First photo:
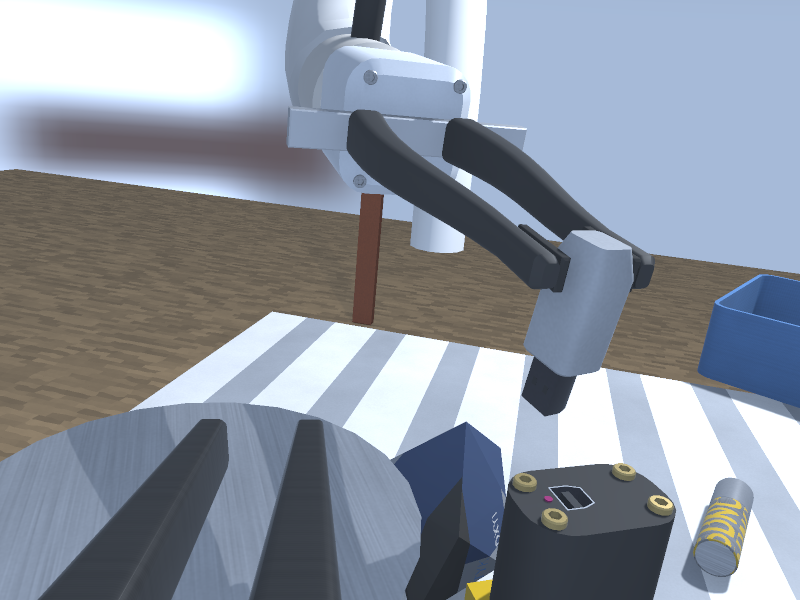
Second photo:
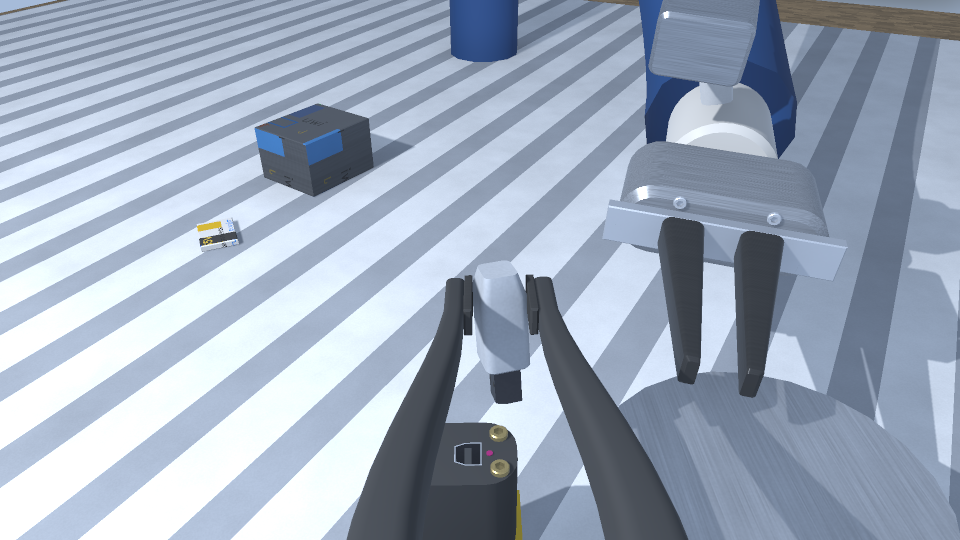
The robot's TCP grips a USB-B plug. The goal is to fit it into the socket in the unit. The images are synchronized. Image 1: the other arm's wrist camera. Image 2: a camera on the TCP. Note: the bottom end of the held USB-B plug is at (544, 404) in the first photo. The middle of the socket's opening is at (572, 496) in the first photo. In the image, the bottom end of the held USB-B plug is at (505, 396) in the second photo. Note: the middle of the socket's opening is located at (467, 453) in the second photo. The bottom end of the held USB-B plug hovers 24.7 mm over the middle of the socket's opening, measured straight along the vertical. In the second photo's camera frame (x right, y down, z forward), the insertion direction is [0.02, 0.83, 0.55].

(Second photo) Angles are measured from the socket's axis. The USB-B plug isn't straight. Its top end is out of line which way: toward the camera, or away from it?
away
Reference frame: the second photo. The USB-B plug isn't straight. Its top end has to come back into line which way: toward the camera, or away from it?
toward
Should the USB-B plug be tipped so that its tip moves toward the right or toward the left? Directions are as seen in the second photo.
Its tip should move toward the left.
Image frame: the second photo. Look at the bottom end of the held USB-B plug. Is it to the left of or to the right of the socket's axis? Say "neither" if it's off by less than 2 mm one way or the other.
Right
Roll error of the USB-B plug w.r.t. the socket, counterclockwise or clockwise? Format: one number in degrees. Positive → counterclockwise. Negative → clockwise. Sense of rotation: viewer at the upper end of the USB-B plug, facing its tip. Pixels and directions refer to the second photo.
14.1
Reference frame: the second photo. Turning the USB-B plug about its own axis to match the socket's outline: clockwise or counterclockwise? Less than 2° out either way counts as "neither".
Clockwise
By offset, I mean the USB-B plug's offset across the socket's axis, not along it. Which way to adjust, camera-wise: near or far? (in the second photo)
Far.
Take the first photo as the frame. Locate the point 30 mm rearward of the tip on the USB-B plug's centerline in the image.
(586, 283)
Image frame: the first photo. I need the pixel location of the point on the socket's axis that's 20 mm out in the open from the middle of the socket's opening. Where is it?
(587, 422)
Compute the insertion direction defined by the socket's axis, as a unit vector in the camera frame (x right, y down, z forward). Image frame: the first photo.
[-0.09, 0.95, 0.30]
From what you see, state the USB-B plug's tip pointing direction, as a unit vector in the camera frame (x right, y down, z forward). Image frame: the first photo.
[-0.19, 0.89, 0.42]
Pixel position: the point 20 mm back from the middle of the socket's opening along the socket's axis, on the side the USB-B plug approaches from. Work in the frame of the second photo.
(466, 405)
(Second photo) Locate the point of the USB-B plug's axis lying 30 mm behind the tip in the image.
(499, 301)
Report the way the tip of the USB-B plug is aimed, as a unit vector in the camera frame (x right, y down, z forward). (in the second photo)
[0.08, 0.90, 0.42]
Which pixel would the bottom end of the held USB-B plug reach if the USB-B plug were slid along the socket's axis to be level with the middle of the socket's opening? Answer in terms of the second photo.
(505, 456)
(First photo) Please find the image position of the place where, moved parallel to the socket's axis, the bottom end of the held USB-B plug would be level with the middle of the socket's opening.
(527, 498)
